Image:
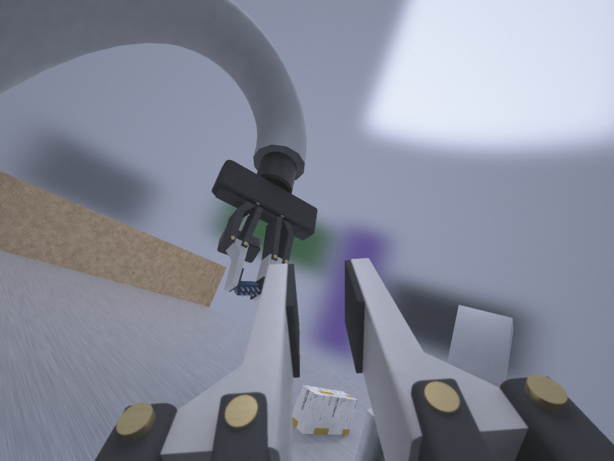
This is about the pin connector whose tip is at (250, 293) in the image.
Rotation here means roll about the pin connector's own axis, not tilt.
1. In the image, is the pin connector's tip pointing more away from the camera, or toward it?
toward

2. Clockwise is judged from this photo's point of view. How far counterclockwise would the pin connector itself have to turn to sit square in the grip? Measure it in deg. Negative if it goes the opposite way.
-19
